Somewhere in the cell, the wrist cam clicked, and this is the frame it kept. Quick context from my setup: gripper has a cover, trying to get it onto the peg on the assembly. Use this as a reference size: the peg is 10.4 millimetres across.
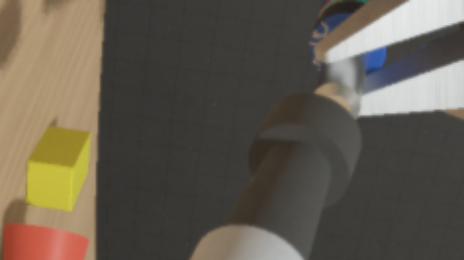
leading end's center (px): (313, 134)
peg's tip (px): (335, 109)
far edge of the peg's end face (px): (332, 122)
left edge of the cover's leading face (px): (266, 121)
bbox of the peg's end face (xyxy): [319, 95, 350, 123]
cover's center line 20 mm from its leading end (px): (283, 200)
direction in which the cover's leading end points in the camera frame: [0.12, -0.49, 0.86]

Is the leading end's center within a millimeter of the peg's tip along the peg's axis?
no
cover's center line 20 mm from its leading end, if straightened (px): (299, 193)
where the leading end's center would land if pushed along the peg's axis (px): (327, 76)
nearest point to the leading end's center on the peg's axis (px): (322, 171)

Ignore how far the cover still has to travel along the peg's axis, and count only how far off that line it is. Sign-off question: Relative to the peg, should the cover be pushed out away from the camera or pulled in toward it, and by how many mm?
Out away from the camera, 6.9 mm

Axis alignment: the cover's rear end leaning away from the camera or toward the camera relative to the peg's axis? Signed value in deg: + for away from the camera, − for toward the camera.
6

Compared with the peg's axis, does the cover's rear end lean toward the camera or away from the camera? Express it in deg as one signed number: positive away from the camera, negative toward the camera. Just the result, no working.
6
